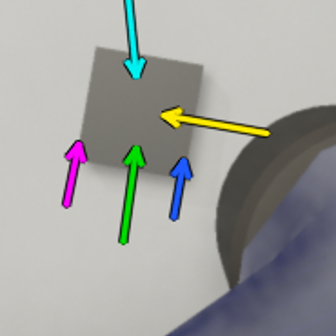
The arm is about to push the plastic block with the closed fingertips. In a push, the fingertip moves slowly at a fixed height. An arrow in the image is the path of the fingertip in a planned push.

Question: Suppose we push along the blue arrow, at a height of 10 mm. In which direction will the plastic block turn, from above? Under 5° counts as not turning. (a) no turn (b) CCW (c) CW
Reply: b
